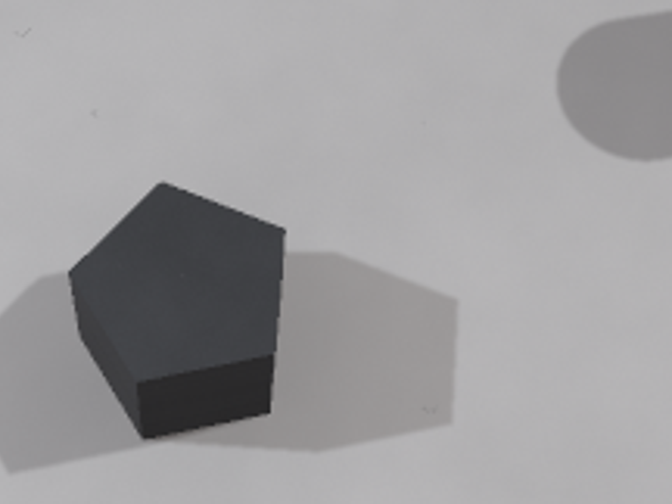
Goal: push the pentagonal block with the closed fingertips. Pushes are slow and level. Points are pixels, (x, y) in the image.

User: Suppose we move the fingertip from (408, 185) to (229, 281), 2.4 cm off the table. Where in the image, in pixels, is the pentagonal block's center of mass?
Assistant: (186, 315)

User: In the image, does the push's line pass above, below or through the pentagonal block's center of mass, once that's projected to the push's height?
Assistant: Through it

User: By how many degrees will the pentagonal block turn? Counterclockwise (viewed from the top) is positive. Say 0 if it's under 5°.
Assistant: 0
